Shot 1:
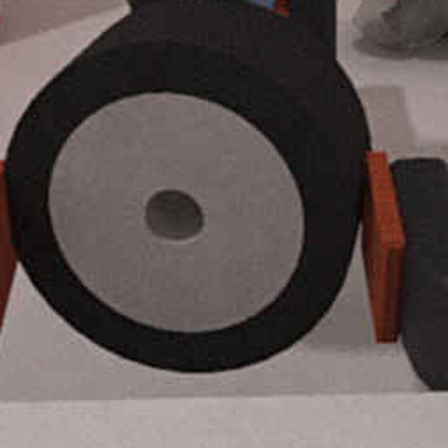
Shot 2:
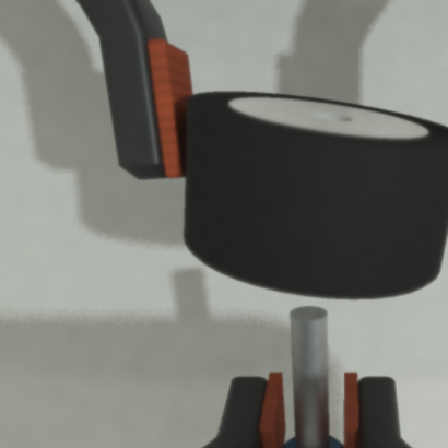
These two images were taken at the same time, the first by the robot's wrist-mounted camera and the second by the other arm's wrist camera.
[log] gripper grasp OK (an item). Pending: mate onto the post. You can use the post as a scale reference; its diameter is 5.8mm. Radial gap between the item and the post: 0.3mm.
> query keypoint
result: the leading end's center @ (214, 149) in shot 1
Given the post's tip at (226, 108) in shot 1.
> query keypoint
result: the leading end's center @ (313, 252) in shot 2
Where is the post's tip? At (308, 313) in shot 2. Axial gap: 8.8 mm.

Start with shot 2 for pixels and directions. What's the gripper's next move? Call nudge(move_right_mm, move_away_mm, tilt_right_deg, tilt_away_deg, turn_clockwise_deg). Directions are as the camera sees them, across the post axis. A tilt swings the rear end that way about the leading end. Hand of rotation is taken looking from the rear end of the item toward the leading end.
nudge(-1.0, -2.1, -8, 0, 0)
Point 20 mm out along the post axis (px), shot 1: (213, 167)
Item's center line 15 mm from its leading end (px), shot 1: (184, 200)
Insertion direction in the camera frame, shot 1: [0.05, -0.39, 0.92]
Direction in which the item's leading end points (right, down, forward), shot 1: [0.19, -0.40, 0.90]
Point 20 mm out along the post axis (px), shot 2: (304, 180)
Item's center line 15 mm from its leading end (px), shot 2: (325, 149)
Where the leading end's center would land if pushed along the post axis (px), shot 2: (315, 307)
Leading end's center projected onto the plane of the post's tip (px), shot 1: (219, 124)
